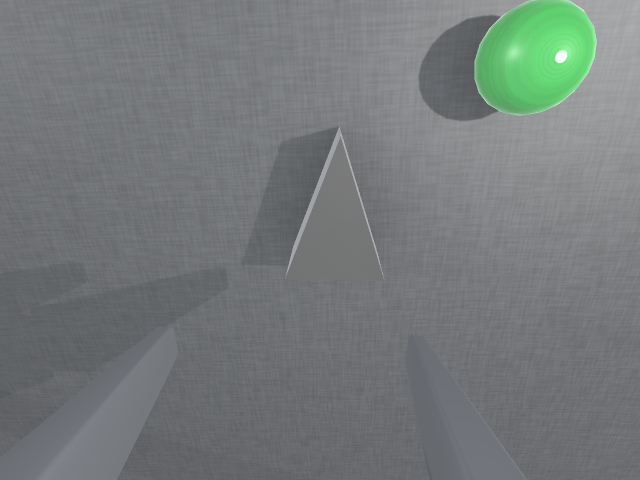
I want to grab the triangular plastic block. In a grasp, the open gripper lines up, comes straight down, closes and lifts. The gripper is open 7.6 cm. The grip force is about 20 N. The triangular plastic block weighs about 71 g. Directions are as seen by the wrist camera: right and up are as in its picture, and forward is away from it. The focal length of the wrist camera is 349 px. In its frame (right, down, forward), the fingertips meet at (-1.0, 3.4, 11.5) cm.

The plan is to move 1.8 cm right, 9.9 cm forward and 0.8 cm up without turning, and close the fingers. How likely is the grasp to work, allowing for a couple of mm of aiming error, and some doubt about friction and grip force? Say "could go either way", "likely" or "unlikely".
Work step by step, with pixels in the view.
Open fingertips: (271, 281) and (396, 285)
Their height above the table: 1.8 cm
Way in: clear.
Between the pads: nothing. They close 0.9 cm to the side of it.
Answer: unlikely
